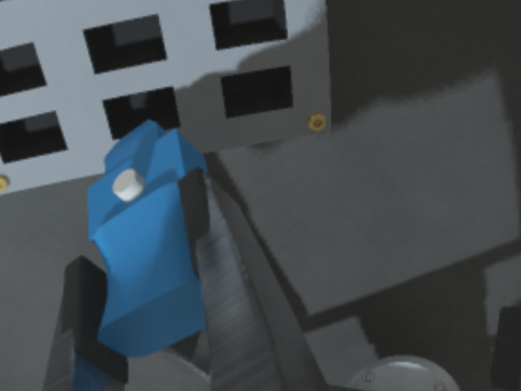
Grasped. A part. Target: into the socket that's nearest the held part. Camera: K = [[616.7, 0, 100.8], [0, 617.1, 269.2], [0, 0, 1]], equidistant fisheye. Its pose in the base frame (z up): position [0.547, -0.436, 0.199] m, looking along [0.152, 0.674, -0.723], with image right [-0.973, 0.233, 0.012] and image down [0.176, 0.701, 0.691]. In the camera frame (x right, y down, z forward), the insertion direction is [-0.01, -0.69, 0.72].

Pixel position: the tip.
[140, 138]

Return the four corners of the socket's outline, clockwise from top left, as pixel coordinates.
[101, 100], [172, 85], [181, 127], [112, 140]

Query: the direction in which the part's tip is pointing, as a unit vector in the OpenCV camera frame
[-0.03, -0.75, 0.66]

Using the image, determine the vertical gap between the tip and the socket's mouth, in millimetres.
8.4 mm

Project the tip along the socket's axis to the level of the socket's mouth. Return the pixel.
[139, 125]

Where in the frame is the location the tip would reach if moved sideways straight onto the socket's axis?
[143, 126]

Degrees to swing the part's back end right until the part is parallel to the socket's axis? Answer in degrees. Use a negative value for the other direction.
-0.3

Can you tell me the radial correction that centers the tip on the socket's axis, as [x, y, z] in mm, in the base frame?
[-1.8, -4.3, 0.0]

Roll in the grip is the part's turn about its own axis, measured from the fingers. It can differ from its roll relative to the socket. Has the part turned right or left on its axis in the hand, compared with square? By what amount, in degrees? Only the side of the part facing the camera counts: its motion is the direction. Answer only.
right, 2.5°

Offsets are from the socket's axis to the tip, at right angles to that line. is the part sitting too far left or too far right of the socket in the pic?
too far left

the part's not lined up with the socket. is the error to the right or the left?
to the left

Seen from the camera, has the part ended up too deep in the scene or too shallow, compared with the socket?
Too deep

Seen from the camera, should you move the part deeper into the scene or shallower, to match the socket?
Shallower

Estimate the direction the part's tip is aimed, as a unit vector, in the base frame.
[0.00, -0.09, -1.00]

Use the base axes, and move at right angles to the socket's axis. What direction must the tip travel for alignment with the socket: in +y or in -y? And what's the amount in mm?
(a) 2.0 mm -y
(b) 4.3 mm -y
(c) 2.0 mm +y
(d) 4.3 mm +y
b

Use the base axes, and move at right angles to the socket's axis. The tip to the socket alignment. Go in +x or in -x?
-x

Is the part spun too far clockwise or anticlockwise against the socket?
anticlockwise

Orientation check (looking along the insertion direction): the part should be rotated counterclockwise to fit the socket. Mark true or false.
False

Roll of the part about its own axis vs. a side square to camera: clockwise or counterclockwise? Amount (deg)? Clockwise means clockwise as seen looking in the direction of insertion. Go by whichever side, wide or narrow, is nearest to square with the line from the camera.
counterclockwise, 33.2°

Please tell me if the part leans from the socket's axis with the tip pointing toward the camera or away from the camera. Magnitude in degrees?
toward, 5.3°

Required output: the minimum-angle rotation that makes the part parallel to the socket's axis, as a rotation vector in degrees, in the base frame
[5, 0, 0]
